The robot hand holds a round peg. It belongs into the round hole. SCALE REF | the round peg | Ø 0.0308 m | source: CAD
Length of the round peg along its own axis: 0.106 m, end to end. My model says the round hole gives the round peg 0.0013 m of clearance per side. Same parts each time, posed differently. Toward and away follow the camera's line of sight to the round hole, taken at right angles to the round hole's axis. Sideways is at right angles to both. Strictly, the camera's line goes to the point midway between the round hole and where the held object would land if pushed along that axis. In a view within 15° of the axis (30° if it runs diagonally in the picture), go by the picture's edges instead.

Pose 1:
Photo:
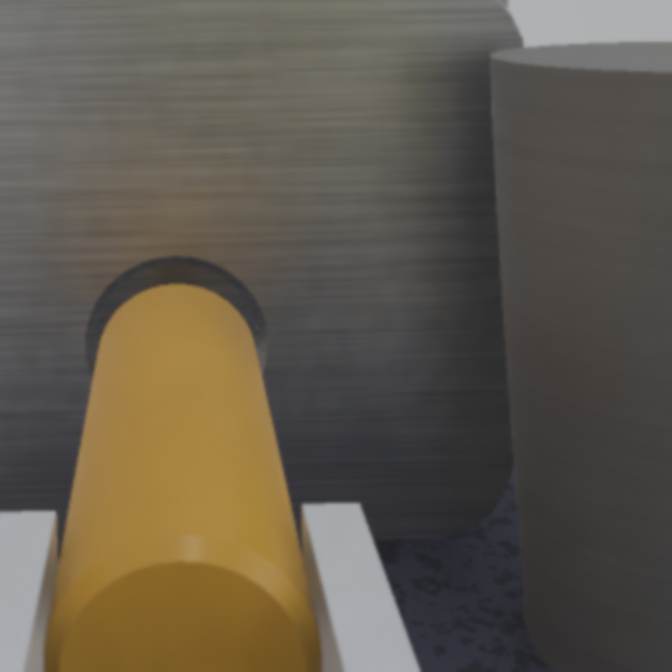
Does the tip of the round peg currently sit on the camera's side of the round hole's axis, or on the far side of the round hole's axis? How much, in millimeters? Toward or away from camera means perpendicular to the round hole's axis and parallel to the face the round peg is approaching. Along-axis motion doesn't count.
0.7 mm to the camera's side
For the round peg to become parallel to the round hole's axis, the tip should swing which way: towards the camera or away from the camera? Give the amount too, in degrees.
0 degrees
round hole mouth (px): [176, 345]
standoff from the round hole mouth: 10.0 mm

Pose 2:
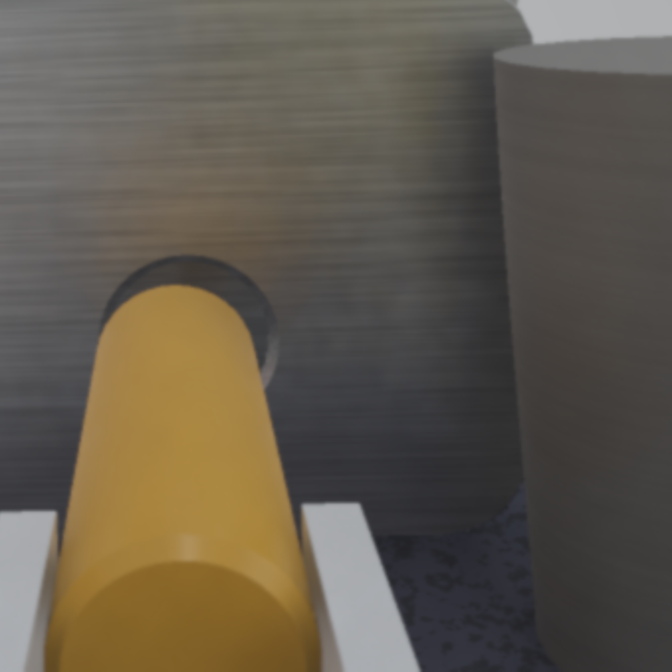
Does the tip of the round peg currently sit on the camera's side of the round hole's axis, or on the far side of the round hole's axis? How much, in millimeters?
0.8 mm to the camera's side
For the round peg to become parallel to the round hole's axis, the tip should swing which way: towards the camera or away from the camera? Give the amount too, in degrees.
1 degree towards
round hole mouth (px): [188, 342]
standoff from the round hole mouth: 13.0 mm

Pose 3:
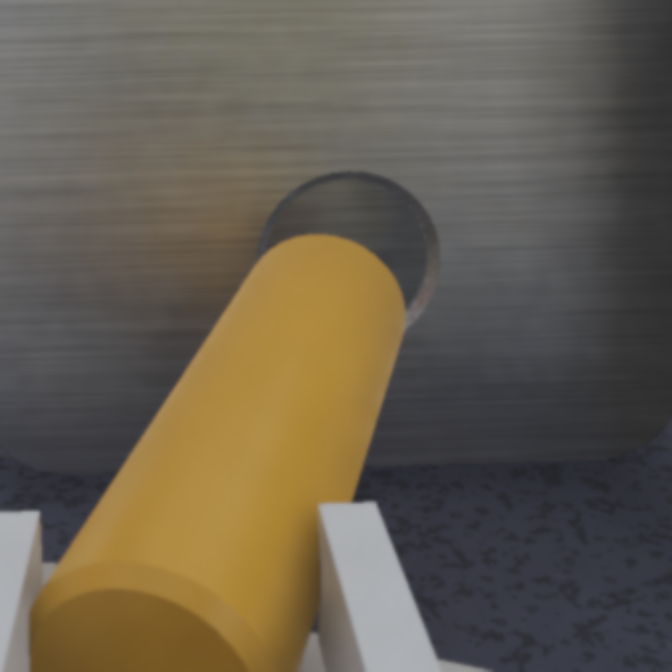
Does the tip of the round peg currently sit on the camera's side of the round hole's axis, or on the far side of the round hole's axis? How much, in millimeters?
1.1 mm to the far side
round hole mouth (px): [348, 262]
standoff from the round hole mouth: 15.6 mm

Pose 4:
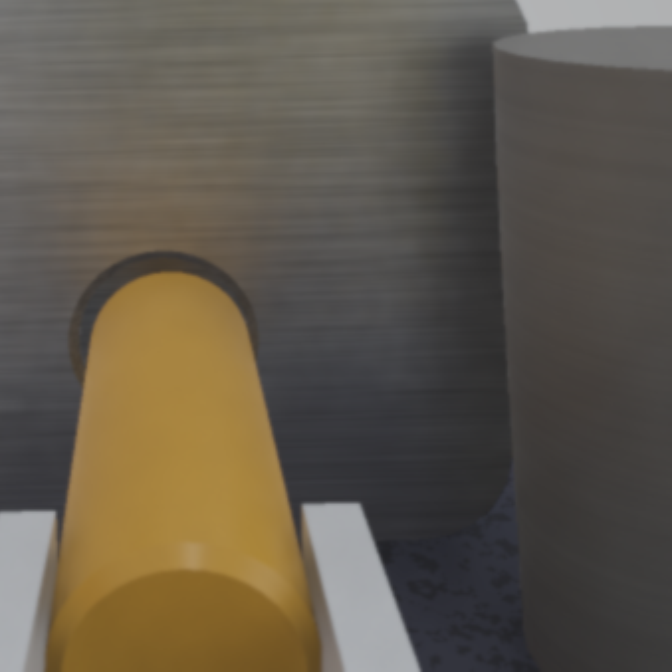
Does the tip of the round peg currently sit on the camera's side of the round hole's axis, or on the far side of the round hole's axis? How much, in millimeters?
0.2 mm to the far side
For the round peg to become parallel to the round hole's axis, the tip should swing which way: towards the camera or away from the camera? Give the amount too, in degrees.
0 degrees
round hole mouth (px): [163, 342]
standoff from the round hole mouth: 1.0 mm

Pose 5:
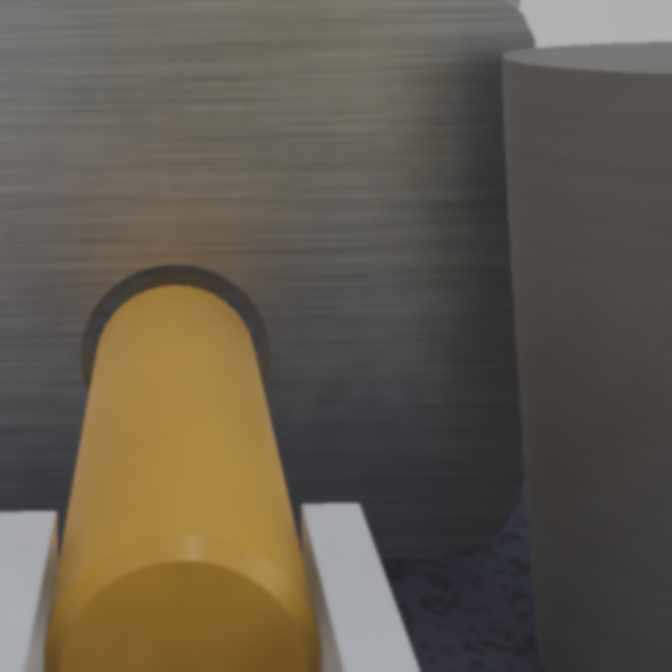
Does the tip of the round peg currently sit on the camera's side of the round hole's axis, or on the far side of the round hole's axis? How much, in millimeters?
0.0 mm
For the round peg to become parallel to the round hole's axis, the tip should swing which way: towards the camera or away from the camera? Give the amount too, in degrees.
0 degrees
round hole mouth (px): [175, 356]
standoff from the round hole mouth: 1.4 mm

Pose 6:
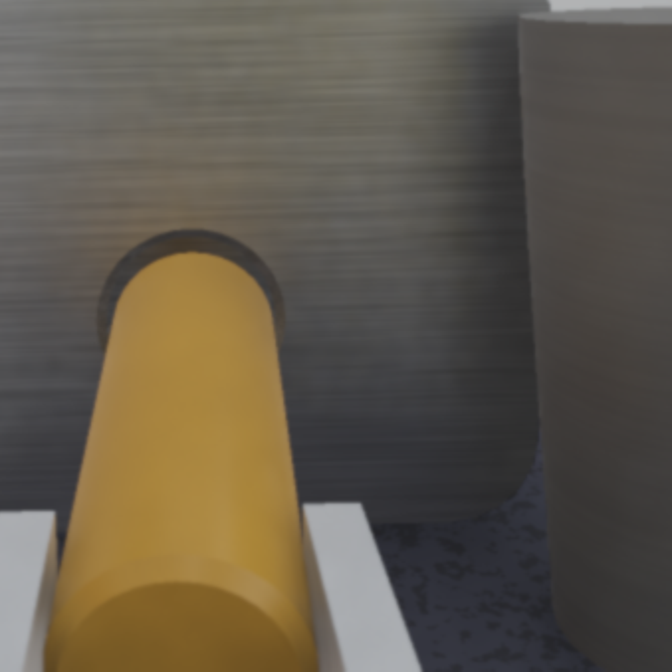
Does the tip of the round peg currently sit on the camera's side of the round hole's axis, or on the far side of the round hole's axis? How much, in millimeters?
0.4 mm to the camera's side
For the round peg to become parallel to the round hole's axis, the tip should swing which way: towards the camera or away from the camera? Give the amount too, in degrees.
5 degrees away
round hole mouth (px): [191, 321]
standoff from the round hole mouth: 3.8 mm

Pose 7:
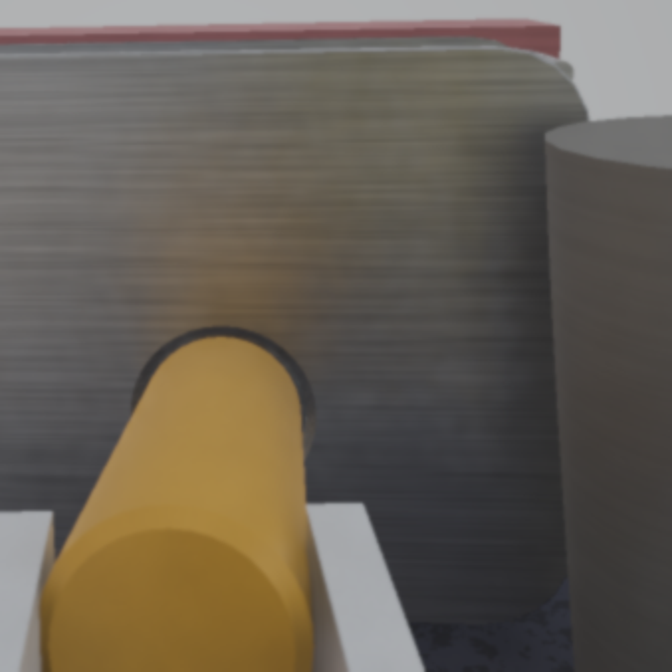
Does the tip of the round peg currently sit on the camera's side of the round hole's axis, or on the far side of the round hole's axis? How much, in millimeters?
2.4 mm to the camera's side
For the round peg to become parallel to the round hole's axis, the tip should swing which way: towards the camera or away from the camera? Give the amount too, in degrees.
7 degrees towards
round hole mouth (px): [222, 415]
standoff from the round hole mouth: 4.6 mm

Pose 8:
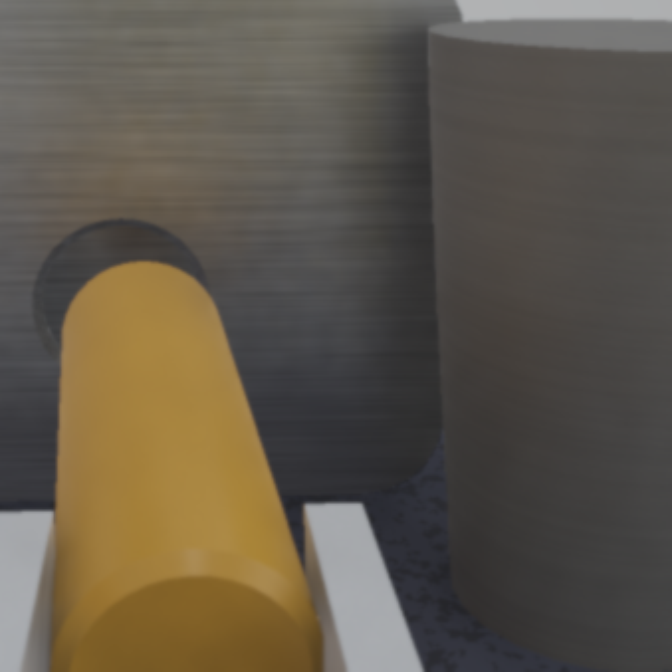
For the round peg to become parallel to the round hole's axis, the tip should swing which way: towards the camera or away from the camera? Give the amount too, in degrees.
2 degrees away
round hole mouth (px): [121, 305]
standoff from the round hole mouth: 18.6 mm
